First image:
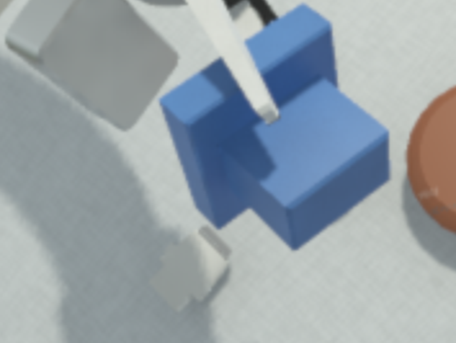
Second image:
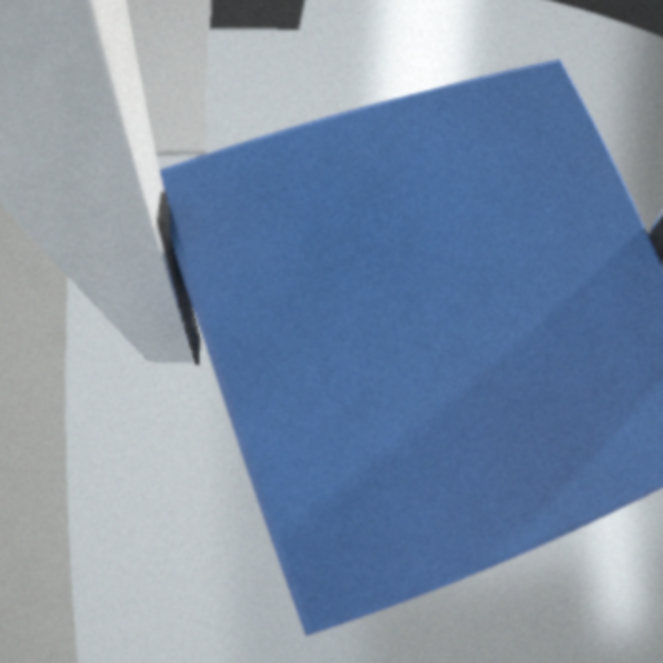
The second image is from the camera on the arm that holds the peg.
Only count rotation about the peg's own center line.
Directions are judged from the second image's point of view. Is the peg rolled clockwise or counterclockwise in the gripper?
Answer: Counterclockwise
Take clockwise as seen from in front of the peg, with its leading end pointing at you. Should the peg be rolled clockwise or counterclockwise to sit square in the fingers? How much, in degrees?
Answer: Counterclockwise, 19°
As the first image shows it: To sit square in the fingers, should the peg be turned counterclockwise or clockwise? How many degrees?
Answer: Counterclockwise, 19°
